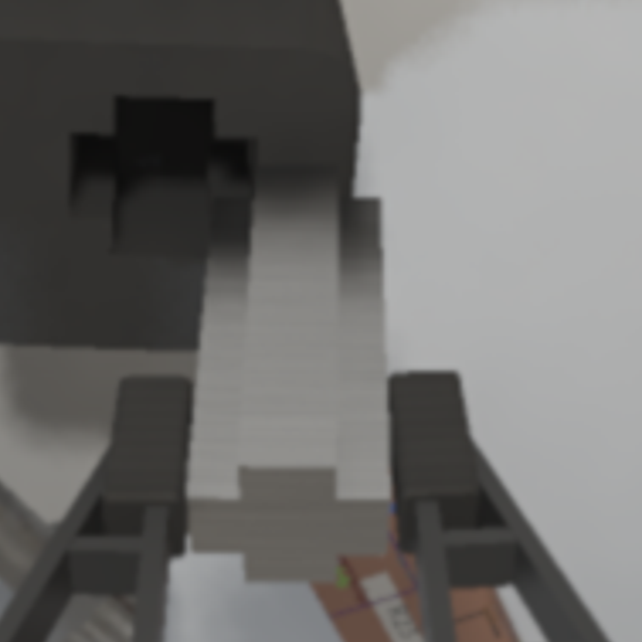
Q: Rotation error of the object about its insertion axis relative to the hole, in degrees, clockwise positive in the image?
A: -4.9
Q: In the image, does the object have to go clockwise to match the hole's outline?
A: Yes.
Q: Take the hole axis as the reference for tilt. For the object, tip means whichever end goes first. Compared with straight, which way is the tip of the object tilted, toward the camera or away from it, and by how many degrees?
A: Toward the camera, 9.5°
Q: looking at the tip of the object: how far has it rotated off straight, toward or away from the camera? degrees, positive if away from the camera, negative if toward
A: -9.5°
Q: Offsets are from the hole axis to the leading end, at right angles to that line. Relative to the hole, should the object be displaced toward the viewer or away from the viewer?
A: Toward the viewer
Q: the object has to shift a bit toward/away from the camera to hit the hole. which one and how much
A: toward, 5.0 mm
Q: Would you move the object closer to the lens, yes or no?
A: Yes
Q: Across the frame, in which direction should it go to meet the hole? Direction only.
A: left
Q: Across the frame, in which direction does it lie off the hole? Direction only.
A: right
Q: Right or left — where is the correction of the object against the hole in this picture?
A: Left
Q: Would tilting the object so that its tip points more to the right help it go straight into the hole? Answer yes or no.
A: no
